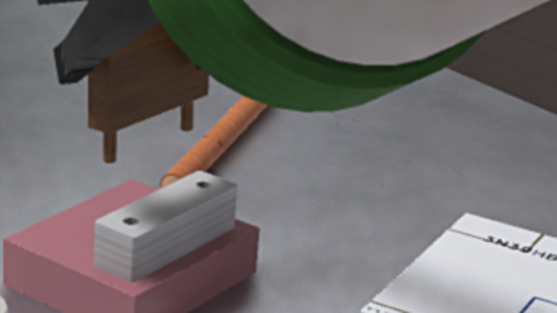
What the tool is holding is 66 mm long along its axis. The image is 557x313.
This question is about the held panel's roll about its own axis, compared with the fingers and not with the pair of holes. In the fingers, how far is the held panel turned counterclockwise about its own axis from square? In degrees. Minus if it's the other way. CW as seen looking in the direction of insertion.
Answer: 29
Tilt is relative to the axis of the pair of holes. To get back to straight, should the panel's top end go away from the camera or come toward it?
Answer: Toward
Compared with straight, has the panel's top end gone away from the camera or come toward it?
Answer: Away
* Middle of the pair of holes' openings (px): (168, 202)
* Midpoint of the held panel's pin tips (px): (149, 145)
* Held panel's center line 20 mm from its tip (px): (150, 83)
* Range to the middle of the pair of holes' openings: 46.7 cm
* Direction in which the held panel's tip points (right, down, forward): [0.01, 0.94, 0.33]
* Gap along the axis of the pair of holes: 19.1 mm
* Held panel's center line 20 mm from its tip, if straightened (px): (152, 84)
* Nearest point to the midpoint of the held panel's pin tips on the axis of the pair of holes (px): (171, 146)
